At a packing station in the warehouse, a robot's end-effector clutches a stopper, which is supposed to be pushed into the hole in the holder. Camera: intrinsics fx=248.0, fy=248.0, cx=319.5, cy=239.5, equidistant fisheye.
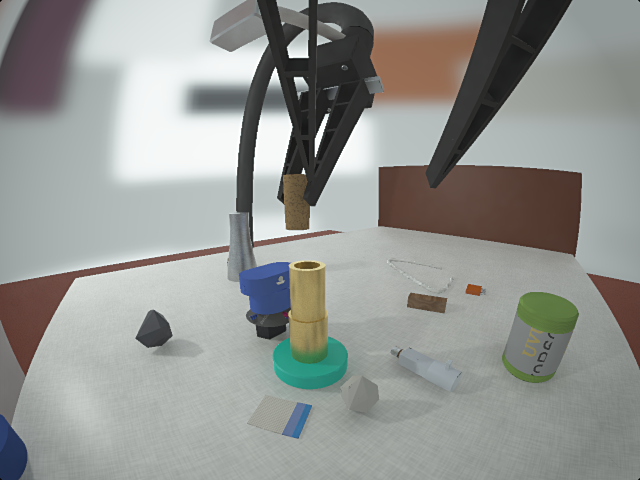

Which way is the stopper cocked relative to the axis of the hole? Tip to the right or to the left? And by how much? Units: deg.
0°

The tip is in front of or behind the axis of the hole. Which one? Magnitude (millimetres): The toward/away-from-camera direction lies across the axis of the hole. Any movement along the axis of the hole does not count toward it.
Unclear from this view: probably between 2.0 mm in front and 8.0 mm behind. A closer look or another angle would help.

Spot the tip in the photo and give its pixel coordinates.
(297, 228)

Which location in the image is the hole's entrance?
(307, 265)

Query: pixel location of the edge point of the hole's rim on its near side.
(307, 269)

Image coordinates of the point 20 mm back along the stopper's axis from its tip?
(297, 198)

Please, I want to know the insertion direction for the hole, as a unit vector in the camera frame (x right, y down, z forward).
[0.01, 0.98, 0.19]

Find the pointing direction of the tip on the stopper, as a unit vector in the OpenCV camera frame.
[0.01, 0.98, 0.19]

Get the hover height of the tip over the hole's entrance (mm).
24.3

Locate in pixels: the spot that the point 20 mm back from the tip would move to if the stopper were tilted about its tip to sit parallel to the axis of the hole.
(297, 198)

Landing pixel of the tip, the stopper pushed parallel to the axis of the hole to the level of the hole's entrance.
(298, 263)

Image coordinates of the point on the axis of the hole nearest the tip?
(306, 229)

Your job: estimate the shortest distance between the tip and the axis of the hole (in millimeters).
6.7
